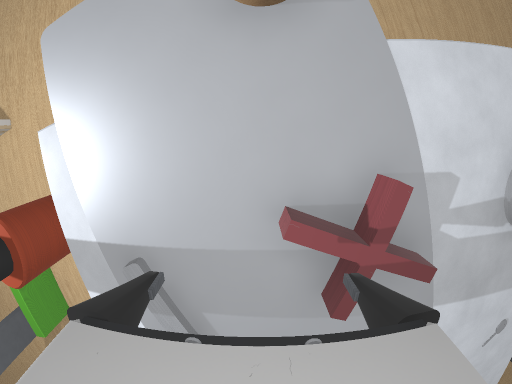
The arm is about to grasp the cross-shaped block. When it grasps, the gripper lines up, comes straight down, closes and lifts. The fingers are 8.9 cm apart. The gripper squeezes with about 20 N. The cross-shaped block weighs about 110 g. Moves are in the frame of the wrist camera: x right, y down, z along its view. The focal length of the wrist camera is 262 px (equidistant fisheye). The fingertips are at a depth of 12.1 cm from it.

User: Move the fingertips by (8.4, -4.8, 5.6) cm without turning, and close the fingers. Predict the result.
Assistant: It's held firmly, and lifts cleanly.

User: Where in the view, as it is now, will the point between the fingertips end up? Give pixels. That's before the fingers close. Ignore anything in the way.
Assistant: (371, 183)

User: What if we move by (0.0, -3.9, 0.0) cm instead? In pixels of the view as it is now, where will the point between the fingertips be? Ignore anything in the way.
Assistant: (253, 198)

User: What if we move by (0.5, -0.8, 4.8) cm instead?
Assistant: (262, 245)

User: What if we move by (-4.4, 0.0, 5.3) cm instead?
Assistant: (191, 253)

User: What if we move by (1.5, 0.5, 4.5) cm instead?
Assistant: (277, 265)

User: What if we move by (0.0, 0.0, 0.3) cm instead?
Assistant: (253, 278)

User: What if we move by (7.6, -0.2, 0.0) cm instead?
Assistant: (397, 267)

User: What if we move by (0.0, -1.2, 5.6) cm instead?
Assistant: (254, 236)

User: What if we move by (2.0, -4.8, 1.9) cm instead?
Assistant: (291, 181)
